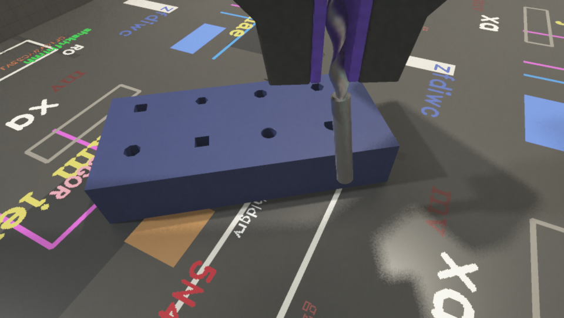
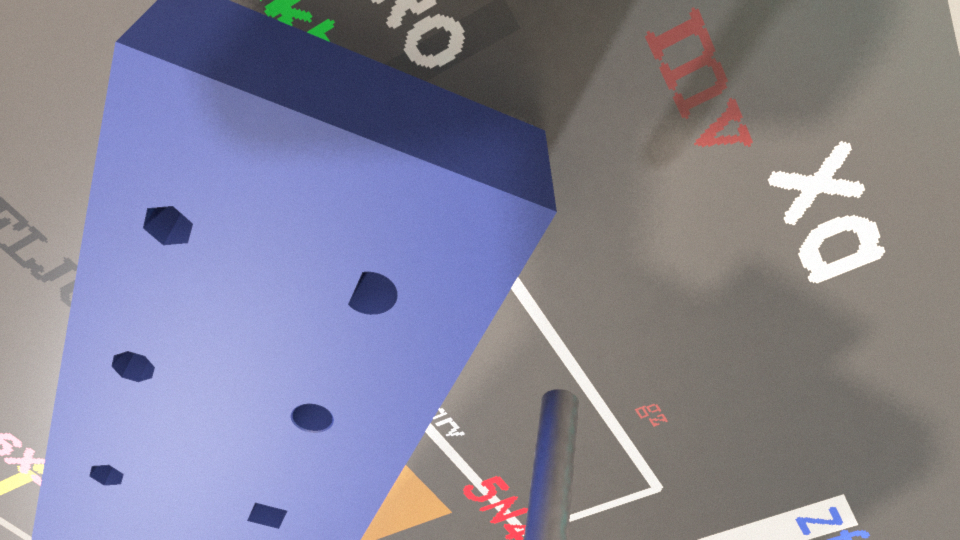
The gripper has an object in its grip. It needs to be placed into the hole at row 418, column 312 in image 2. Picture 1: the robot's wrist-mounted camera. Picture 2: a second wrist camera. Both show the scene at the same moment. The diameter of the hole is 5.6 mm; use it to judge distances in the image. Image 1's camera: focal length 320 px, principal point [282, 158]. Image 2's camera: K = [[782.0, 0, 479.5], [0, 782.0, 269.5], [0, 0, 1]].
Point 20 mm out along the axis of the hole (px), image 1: [265, 87]
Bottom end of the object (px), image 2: [560, 398]
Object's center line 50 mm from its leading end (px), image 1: [335, 12]
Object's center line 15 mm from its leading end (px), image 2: [550, 497]
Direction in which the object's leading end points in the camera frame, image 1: [0.17, 0.73, 0.66]
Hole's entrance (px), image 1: [268, 132]
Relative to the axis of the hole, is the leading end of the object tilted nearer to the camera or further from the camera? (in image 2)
Nearer
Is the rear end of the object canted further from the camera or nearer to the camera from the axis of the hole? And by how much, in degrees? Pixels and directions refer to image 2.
Further, 5 deg
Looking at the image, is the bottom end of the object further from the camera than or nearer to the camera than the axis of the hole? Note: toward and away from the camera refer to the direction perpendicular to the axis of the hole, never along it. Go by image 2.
Nearer
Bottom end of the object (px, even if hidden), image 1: [345, 179]
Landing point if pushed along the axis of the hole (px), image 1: [344, 184]
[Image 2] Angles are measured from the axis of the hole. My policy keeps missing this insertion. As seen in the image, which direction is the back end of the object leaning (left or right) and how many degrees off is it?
Left, 9 degrees
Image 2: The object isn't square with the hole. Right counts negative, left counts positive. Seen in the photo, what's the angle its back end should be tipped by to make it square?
-9°
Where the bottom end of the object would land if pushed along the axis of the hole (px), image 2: [558, 384]
